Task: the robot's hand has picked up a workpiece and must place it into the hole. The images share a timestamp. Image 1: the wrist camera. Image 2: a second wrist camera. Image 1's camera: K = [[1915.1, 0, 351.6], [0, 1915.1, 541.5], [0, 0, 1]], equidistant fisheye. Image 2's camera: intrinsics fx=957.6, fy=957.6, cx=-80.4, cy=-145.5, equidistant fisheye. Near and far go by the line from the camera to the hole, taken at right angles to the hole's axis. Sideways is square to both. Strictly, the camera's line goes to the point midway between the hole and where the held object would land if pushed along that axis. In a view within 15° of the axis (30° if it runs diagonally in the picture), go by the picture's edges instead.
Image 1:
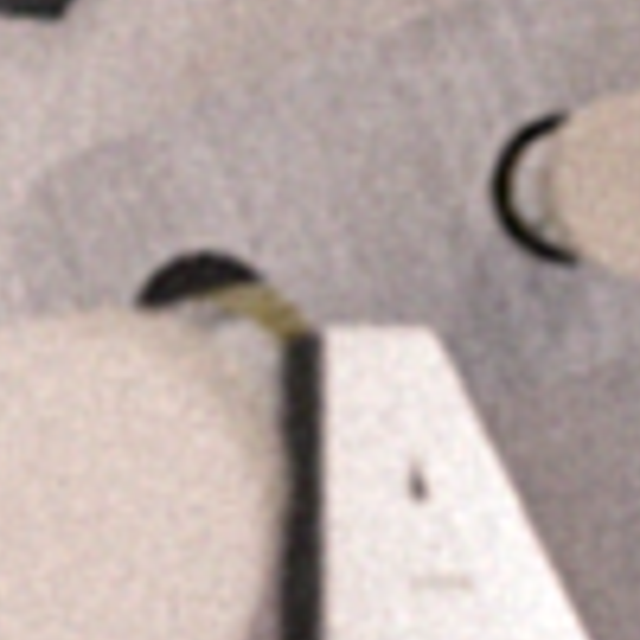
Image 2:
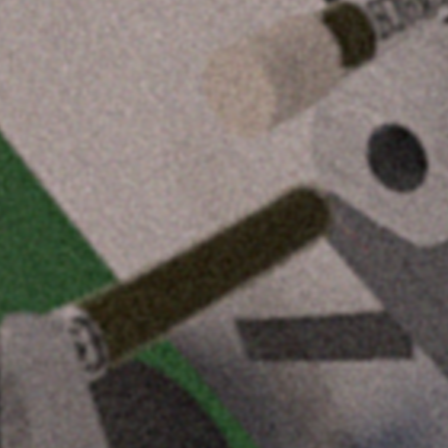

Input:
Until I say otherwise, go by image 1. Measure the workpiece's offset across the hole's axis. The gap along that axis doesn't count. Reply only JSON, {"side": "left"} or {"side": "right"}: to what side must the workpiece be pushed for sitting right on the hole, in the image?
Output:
{"side": "left"}
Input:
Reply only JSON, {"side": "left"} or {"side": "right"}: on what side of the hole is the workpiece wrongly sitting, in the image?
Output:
{"side": "right"}
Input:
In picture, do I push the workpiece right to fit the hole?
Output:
No
